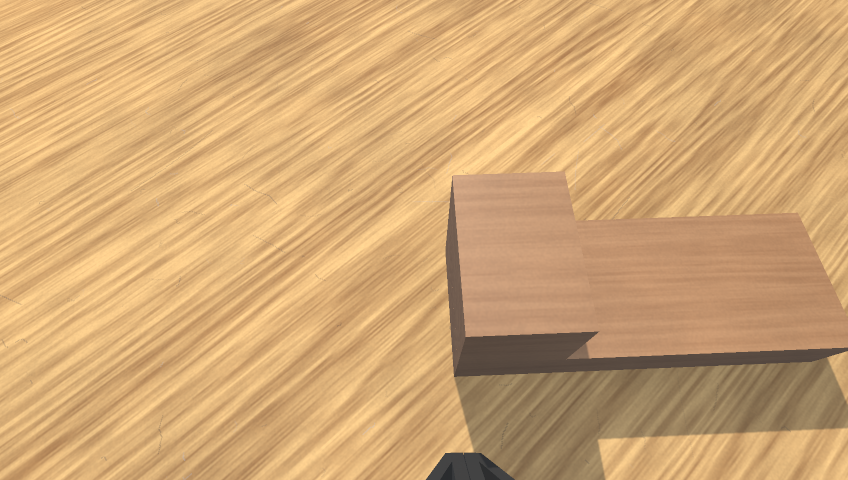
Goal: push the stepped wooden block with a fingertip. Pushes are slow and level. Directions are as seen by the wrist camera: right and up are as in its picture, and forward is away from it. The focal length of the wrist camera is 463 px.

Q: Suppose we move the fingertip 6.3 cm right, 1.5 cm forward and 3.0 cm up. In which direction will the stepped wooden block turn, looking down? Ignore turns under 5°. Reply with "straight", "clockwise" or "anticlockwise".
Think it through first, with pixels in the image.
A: The push goes from (463, 466) to (677, 338).
In the image, it goes mostly right.
The center of mass is at (599, 287). Projected to the push's height, it's at (592, 294).
The push's line passes below the center of mass.
Pushing right, below the center of mass, turns it counterclockwise.
Answer: anticlockwise
